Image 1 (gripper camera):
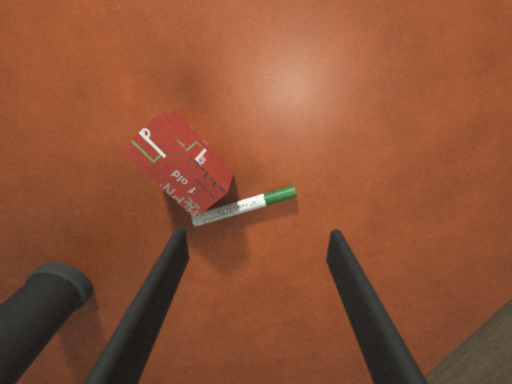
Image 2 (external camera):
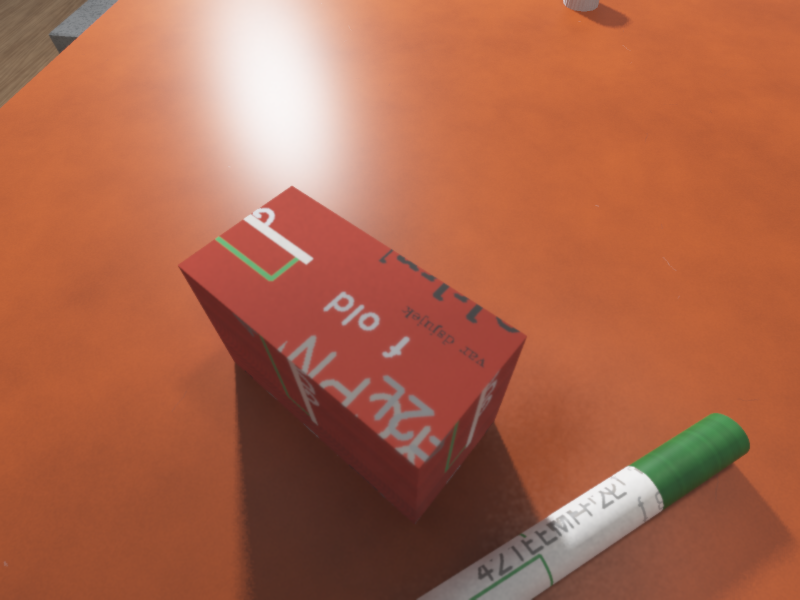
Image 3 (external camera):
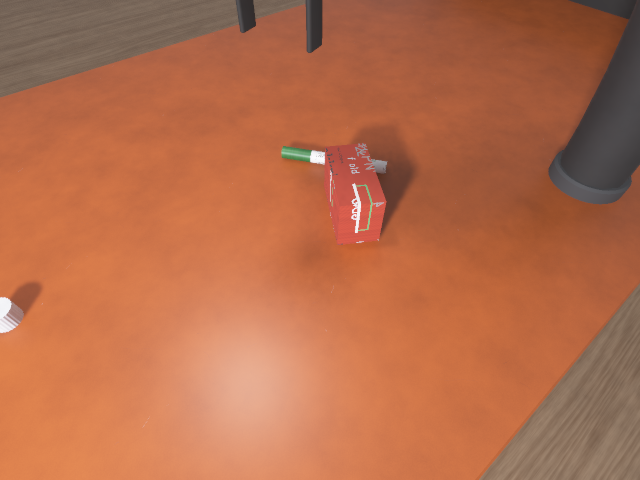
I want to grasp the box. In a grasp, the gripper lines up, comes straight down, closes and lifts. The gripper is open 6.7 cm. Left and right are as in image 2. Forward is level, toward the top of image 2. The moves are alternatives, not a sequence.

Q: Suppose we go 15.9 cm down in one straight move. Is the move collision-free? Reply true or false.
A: true

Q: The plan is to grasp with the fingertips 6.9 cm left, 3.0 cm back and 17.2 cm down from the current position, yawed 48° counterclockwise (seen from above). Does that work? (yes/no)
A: yes

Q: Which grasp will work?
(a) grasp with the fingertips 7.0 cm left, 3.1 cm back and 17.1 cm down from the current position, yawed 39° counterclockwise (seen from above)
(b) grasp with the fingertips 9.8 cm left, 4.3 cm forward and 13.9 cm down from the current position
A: (a)

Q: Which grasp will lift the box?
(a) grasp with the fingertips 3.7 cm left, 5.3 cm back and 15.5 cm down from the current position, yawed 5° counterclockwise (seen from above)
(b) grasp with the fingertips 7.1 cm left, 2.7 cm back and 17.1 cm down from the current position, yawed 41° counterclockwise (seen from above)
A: (b)

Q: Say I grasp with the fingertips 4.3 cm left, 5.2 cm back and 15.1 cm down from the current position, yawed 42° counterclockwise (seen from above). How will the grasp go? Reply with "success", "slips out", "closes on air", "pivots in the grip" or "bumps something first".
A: success

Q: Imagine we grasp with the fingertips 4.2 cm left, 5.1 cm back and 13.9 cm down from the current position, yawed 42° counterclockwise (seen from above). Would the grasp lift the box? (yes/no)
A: yes

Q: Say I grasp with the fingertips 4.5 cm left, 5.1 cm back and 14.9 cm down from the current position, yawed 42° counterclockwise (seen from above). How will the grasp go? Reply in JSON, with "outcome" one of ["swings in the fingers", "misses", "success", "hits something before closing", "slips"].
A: {"outcome": "success"}

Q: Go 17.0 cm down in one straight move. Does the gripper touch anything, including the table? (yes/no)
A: no
